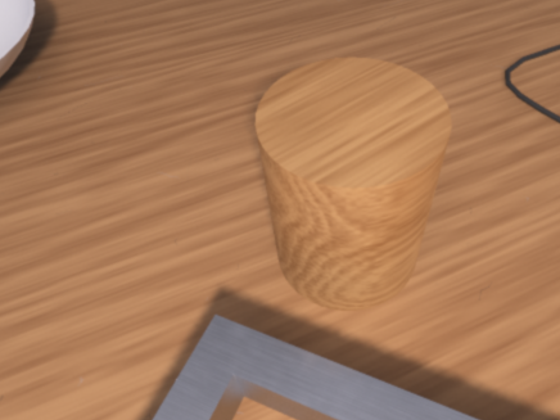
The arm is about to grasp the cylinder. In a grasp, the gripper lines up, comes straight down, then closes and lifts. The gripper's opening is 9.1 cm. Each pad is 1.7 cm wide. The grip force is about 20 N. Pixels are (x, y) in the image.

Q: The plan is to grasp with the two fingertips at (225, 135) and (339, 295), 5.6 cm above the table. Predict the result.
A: It slips out as the fingers close.
